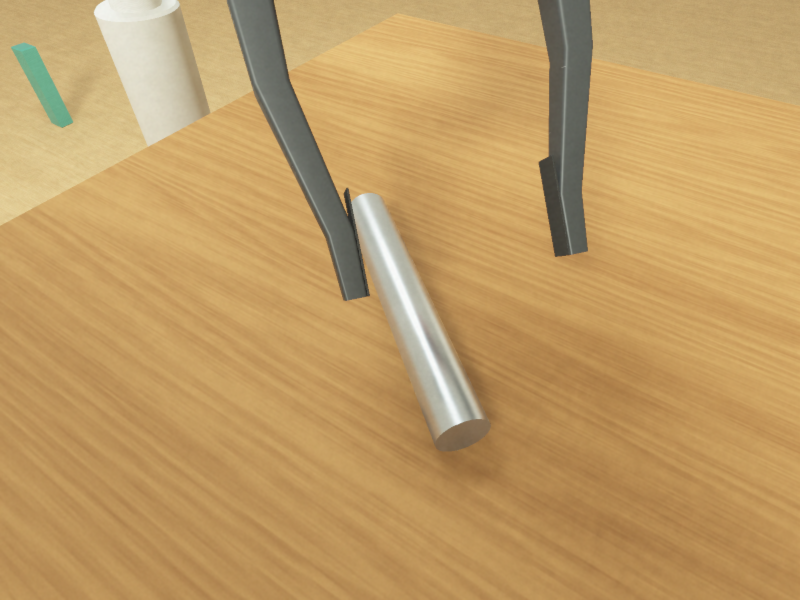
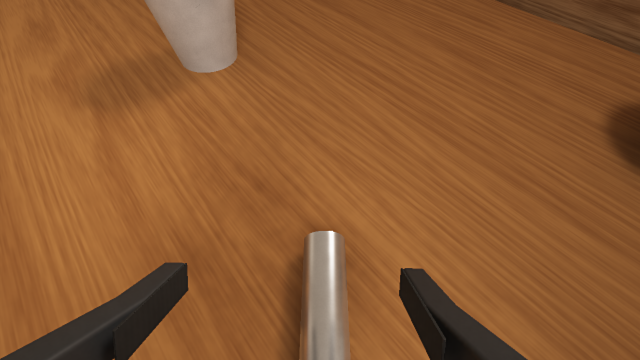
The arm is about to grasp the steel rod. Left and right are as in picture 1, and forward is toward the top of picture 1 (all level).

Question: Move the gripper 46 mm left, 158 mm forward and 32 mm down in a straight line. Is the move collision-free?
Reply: Yes.
